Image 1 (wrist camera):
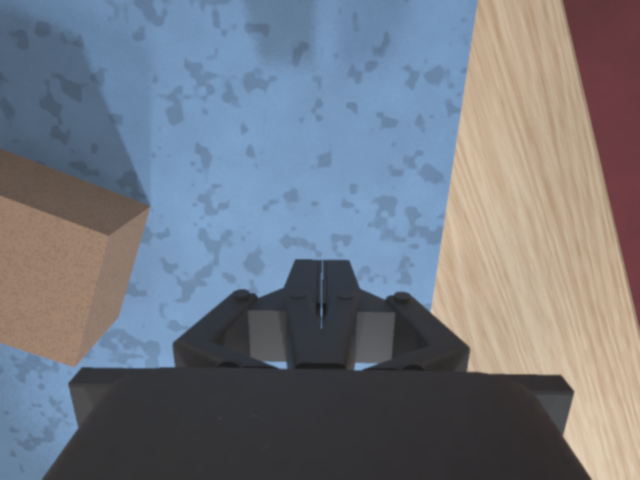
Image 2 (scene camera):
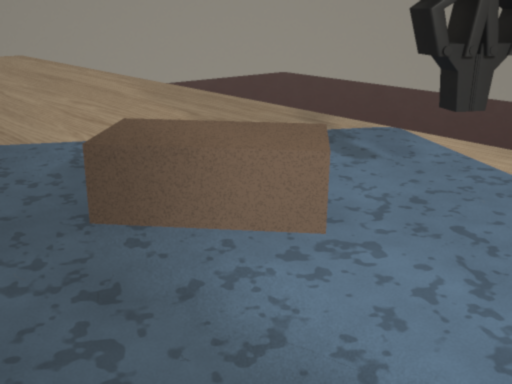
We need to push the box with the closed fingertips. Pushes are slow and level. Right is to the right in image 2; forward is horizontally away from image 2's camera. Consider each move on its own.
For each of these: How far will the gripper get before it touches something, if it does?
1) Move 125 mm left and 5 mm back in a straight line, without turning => All the way
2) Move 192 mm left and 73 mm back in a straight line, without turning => All the way
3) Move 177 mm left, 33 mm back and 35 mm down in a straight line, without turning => About 64 mm
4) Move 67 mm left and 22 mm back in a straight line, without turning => All the way
